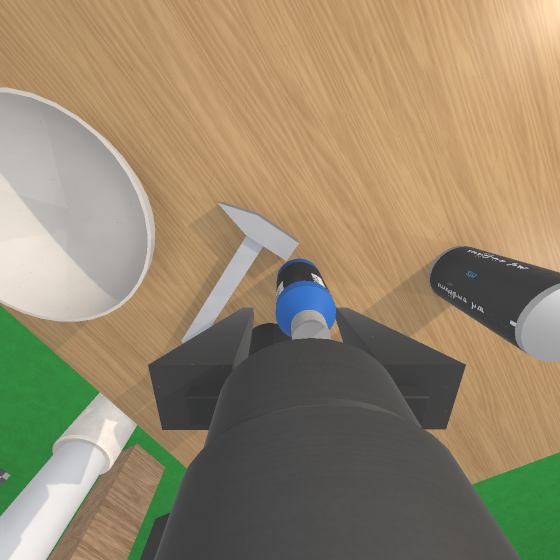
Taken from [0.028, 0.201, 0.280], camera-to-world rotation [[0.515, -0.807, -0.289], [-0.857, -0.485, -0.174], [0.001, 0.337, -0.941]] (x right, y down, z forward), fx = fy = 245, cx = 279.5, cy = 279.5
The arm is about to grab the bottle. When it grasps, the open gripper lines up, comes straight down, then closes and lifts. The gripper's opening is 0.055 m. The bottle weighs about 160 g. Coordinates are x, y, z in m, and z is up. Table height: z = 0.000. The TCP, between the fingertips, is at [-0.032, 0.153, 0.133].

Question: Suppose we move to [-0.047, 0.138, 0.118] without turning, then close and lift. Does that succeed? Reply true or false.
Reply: true

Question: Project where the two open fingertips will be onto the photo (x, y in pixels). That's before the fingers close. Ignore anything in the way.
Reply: [264, 327] and [337, 327]

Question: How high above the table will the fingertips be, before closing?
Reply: 0.118 m

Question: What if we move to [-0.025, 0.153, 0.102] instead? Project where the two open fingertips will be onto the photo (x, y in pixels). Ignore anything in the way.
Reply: [262, 287] and [332, 287]

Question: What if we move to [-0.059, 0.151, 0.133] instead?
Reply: [236, 343] and [315, 343]

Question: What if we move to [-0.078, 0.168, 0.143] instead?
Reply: [199, 361] and [281, 361]

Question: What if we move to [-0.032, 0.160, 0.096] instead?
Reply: [250, 287] and [318, 287]

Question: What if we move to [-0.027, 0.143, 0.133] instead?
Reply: [270, 313] and [352, 313]

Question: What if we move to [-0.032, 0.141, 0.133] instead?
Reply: [269, 320] and [350, 320]

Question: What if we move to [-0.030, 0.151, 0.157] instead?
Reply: [254, 330] and [349, 330]

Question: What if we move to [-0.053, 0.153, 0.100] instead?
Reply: [245, 313] and [312, 313]
